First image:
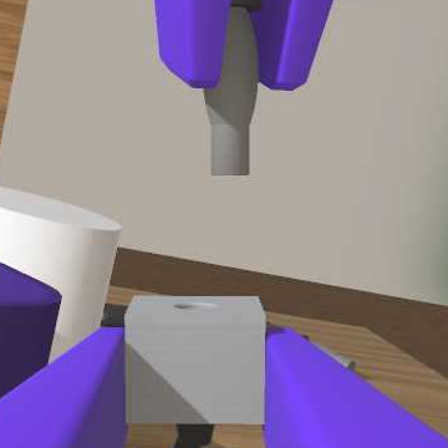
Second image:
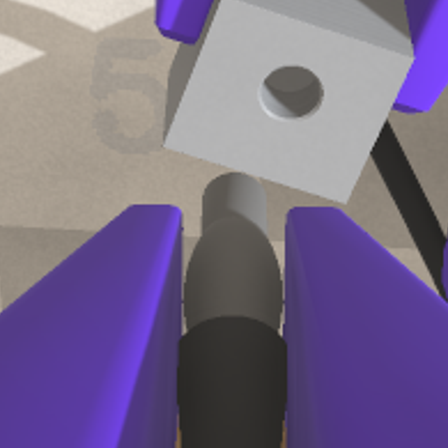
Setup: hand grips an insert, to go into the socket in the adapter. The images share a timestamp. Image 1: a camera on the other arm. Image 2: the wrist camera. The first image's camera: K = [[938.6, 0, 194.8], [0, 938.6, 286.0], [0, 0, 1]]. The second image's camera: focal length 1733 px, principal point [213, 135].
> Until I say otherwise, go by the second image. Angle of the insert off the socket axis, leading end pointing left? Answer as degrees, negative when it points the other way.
0
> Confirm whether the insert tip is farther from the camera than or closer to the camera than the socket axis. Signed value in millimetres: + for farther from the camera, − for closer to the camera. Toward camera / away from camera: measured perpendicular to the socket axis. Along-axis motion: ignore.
0
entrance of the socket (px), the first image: [195, 305]
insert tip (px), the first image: [229, 175]
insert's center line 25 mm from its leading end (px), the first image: [230, 26]
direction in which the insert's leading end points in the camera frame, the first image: [0.00, 0.99, 0.14]
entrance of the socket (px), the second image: [290, 94]
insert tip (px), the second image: [234, 198]
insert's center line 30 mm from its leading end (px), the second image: [232, 378]
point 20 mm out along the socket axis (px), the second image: [294, 186]
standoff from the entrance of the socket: 23 mm
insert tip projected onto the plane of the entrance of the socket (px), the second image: [235, 93]
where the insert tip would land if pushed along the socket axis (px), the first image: [229, 304]
